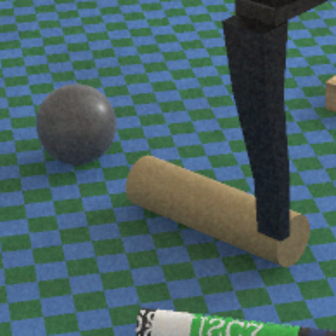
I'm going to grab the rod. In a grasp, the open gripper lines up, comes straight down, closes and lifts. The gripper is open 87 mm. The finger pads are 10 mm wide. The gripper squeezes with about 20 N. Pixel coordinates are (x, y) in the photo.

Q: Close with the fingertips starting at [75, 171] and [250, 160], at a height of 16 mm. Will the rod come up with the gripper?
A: No
